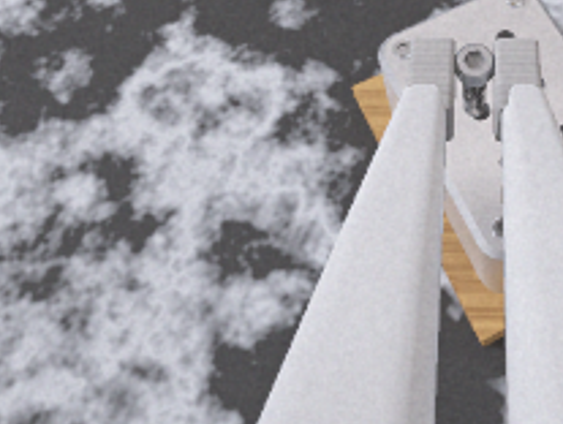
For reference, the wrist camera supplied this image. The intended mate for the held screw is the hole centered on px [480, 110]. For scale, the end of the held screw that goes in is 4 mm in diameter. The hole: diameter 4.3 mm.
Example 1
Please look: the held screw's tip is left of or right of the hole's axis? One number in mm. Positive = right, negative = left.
-1.1
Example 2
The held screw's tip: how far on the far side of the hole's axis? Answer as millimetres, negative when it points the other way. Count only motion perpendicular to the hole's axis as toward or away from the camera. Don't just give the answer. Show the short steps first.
Tip at (474,106), hole at (480,110)
Gap along the axis ≈ 20.6 mm
Pushed straight in, it lands at (477,154)
Its miss has a component of 43.7 px closer to the camera
Scale that way ≈ 4.56 px/mm
Offset = 43.7 / 4.56 = 9.6 mm
Answer: -9.6
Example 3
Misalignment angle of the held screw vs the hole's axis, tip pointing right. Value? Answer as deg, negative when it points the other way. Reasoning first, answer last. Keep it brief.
Tip at (474,106)
20 mm back along its center line: (474,60)
If it were straight, that would be at (470,48)
The difference has a component of 3.6 px right
At about 6.41 px/mm, that's 3.6 / 6.41 = 0.6 mm
Its back end leans asin(0.6 / 20) = 2° that way, so its tip points left
Answer: -2
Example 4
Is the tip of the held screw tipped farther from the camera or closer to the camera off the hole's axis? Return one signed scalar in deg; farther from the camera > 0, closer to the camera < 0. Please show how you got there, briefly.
If it were straight, the held screw would be seen about 27° from end-on
It's seen about 21° from end-on
Its back end leans 27 - 21 = 6° closer to the camera, so its tip points farther from the camera
Answer: 6
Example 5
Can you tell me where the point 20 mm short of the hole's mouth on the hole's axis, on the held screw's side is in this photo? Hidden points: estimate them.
(477,61)
